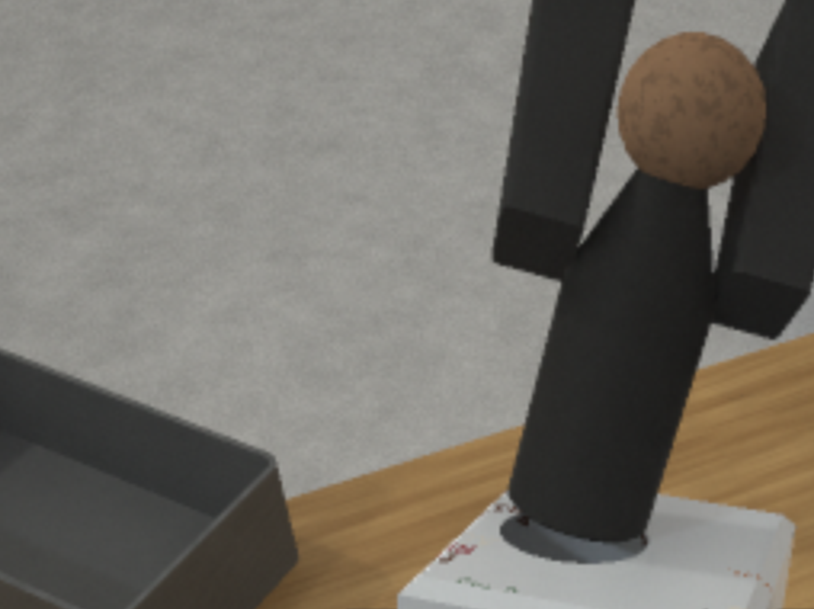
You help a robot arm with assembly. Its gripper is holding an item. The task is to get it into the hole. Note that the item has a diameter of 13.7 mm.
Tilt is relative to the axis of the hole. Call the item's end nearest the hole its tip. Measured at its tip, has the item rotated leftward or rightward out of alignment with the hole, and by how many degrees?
Leftward, 10.5°
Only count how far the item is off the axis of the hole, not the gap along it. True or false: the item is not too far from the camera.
False
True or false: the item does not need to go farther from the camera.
True
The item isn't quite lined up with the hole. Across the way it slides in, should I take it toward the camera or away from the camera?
toward
